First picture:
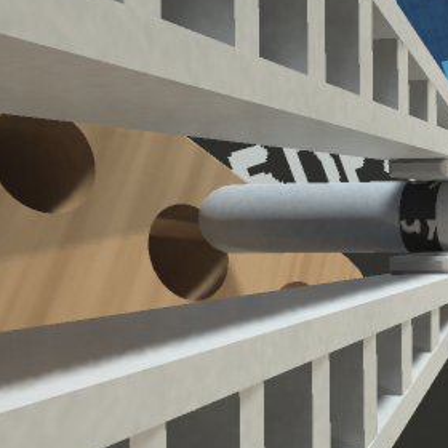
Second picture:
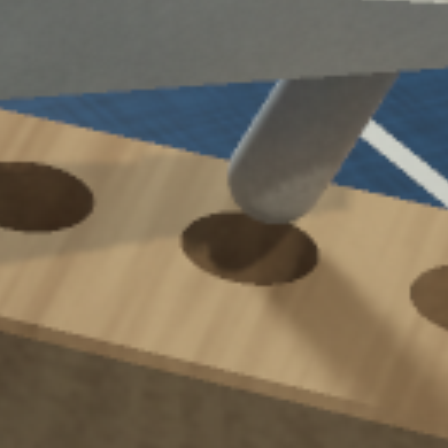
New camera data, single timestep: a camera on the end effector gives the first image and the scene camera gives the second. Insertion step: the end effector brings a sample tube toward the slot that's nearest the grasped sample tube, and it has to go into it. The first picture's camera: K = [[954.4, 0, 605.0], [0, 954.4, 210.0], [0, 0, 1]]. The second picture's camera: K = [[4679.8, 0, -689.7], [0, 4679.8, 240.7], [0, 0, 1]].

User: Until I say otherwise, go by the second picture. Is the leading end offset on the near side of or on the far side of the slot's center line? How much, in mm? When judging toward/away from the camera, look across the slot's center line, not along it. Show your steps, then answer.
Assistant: The second picture: leading end at (255, 209), slot at (249, 248)
The first picture: leading end at (204, 219), slot at (190, 251)
Let g be the gap along the axis, d the offset away from the second picture's camera, and s the offset to the right in the second picture
s ≈ 0.0 mm
In the second picture it looks 3.4 mm out along the axis: 0.85 g + 0.52 d = 3.4
In the first picture it looks -3.3 mm across the axis (down is positive): -0.83 d + 0.56 s = -3.3
Solving: g = 1.6 mm, d = 4.0 mm
Answer: Far side, 4.0 mm
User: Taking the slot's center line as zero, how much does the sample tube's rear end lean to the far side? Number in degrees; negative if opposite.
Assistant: -5
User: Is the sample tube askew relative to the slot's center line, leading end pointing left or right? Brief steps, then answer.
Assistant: Leading end at (255, 209)
10 mm back along its center line: (306, 129)
If it were straight, that would be at (269, 113)
The difference has a component of 38.4 px right
At about 11.66 px/mm, that's 38.4 / 11.66 = 3.3 mm
Its rear end leans asin(3.3 / 10) = 19° that way, so its leading end points left
Answer: Left
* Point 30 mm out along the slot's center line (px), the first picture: (387, 193)
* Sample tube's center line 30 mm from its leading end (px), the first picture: (438, 216)
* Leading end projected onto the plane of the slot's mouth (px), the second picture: (253, 224)
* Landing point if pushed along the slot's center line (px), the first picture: (194, 222)
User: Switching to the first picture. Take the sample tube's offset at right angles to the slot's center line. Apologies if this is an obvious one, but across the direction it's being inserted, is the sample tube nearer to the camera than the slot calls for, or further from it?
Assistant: further
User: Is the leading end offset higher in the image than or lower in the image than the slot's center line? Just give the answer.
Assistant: Higher
